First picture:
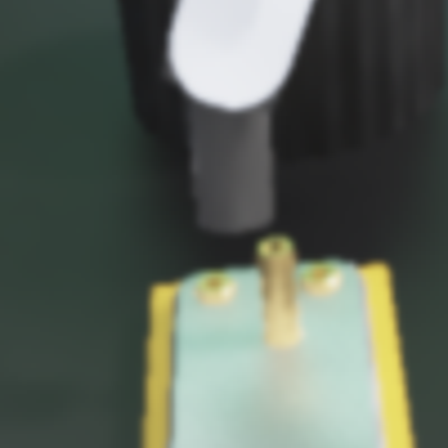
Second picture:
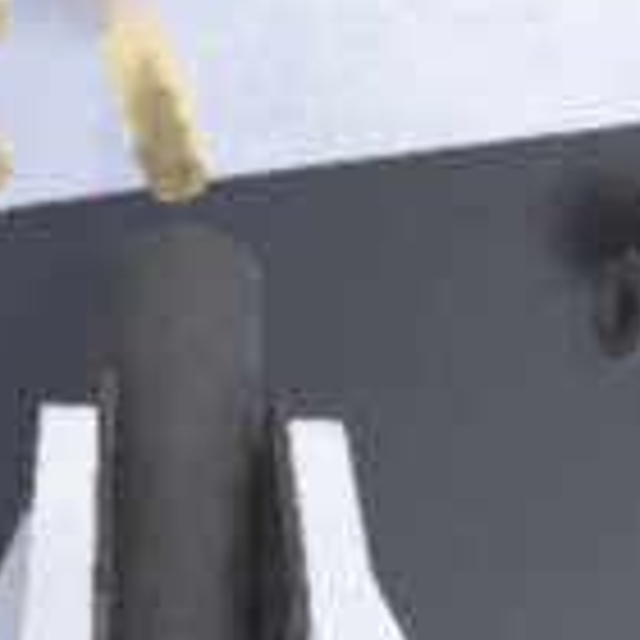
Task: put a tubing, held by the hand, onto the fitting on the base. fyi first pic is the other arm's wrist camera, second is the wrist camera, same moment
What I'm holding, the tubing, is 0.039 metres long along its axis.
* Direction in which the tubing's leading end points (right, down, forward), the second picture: [0.09, -0.76, 0.65]
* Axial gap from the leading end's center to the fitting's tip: 0.4 cm
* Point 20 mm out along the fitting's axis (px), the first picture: (261, 80)
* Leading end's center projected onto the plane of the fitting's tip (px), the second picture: (172, 228)
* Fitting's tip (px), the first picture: (275, 247)
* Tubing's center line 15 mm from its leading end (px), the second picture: (183, 466)
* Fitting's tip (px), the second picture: (179, 179)
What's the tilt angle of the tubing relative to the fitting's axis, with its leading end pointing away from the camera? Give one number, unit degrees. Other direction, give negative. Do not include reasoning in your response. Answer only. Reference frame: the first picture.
-14
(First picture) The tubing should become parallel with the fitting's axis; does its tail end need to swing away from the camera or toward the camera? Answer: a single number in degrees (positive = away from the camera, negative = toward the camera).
-14
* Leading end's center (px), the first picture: (236, 221)
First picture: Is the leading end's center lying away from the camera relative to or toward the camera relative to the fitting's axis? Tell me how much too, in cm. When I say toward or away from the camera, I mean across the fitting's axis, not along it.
0.0 cm
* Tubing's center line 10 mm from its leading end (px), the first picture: (229, 131)
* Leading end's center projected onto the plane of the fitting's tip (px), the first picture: (238, 249)
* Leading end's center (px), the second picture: (186, 271)
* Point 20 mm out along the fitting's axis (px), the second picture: (264, 436)
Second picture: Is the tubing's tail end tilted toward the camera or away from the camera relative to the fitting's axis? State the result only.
Toward
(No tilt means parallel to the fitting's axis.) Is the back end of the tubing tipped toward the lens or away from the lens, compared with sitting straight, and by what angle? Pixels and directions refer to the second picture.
Toward the lens, 4°
